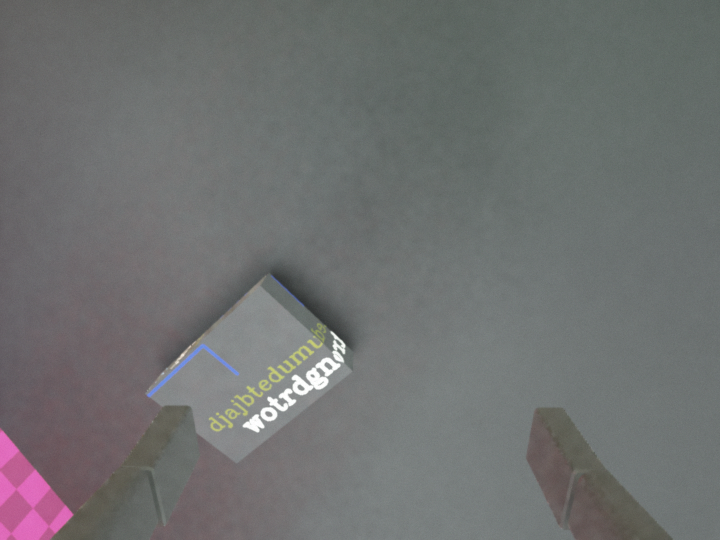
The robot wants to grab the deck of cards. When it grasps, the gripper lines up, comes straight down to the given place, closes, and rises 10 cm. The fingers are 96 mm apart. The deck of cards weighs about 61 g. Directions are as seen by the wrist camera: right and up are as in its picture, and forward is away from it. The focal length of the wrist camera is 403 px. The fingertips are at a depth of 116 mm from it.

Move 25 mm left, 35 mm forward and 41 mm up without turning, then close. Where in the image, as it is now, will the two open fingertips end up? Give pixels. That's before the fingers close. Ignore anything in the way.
[167, 285] and [422, 286]

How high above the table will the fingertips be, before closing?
35 mm

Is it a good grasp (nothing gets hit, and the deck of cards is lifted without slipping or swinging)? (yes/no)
no
